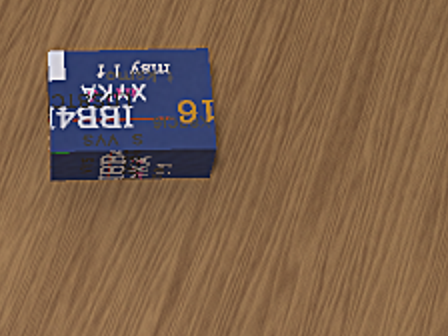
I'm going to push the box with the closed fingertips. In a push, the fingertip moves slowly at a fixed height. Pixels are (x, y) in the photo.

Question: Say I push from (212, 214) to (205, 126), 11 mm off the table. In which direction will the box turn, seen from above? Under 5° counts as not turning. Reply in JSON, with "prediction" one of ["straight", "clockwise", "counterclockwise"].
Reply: {"prediction": "counterclockwise"}
